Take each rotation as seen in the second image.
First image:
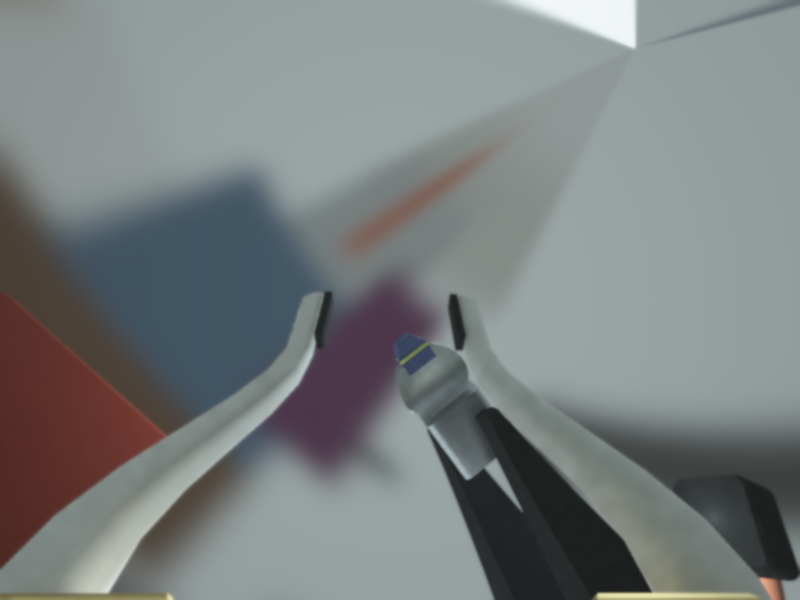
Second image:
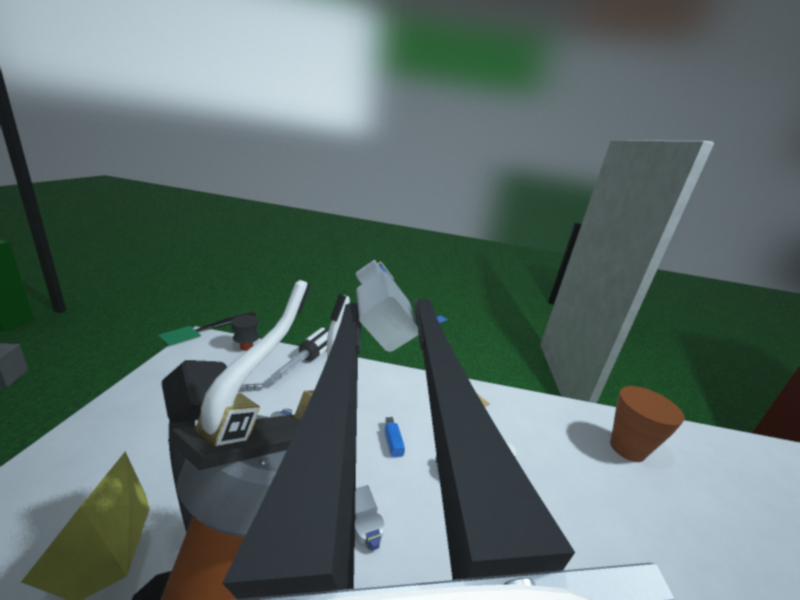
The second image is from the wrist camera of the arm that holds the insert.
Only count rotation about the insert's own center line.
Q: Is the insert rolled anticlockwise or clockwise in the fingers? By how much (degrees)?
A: Anticlockwise, 31°

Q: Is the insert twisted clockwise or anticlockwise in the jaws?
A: Anticlockwise
